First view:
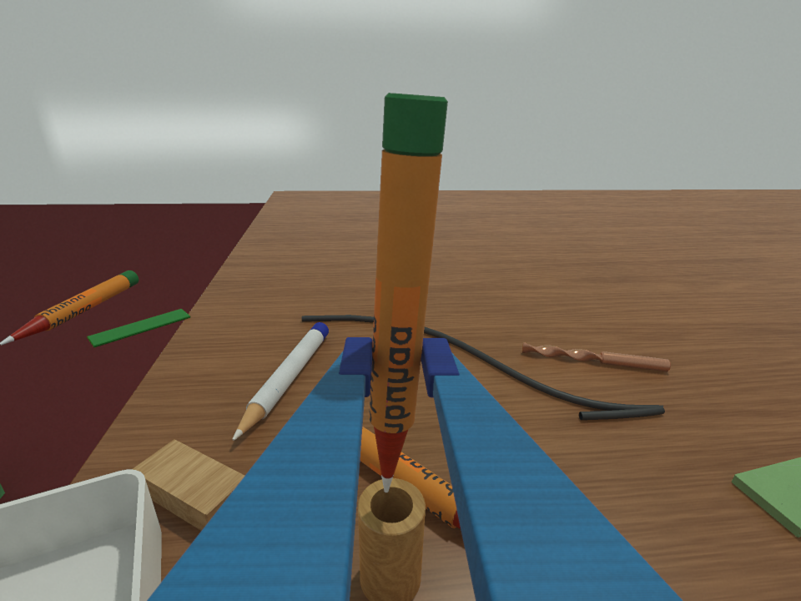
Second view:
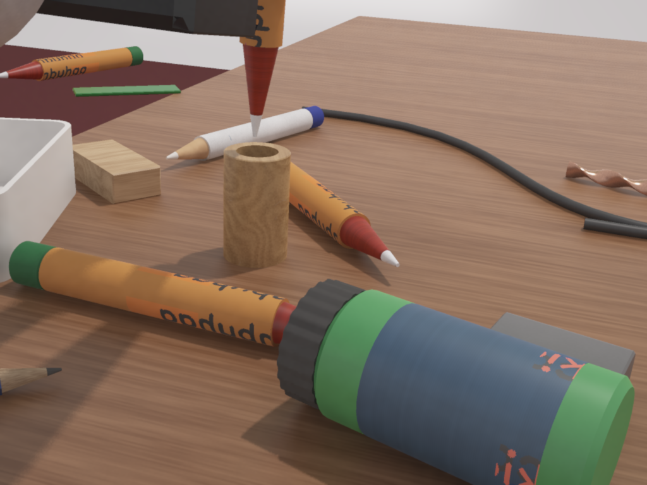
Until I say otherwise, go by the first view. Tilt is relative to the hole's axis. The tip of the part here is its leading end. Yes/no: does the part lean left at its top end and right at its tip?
no
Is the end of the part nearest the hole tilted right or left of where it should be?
left
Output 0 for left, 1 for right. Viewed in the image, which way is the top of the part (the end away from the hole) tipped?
1
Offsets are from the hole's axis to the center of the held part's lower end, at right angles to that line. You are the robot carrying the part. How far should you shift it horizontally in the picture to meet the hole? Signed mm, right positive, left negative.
+2 mm
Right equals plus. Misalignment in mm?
-2 mm
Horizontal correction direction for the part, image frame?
right
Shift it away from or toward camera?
Toward
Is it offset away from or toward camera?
Away
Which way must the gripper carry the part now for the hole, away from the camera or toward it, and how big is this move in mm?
Toward the camera, 2 mm.
